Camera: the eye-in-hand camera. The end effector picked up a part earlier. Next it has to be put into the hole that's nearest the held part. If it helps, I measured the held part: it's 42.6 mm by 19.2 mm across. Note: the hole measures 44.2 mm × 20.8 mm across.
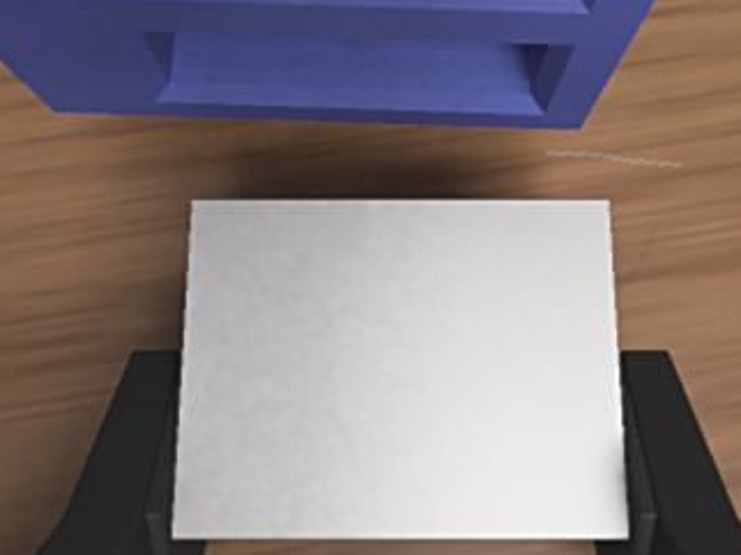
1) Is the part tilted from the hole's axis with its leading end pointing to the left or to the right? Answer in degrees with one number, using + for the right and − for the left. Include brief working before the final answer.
Leading end at [400, 212]
30 mm back along its center line: [400, 506]
If it were straight, that would be at [390, 507]
The difference has a component of 10.8 px to the right
At about 9.82 px/mm, that's 10.8 / 9.82 = 1.1 mm
Its back end leans asin(1.1 / 30) = 2° that way, so its leading end points to the left
So: -2

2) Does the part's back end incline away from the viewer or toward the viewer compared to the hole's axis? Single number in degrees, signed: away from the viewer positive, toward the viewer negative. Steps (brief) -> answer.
If it were straight, the part would be seen about 79° from end-on
It's seen about 82° from end-on
Its back end leans 82 - 79 = 3° away from the viewer, so its leading end points toward the viewer
So: 3

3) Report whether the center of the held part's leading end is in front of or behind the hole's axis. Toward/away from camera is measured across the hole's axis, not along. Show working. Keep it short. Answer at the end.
Leading end at [400, 212], hole at [344, 76]
Gap along the axis ≈ 14.4 mm
Pushed straight in, it lands at [404, 88]
Its miss has a component of 9.6 px away from the viewer
Scale that way ≈ 2.75 px/mm
Offset = 9.6 / 2.75 = 3.5 mm
So: behind
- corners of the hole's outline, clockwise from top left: [127, 37], [553, 51], [530, 109], [168, 97]
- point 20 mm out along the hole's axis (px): [334, 255]
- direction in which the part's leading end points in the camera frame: [0.00, -0.95, 0.30]
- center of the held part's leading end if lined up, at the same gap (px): [337, 202]
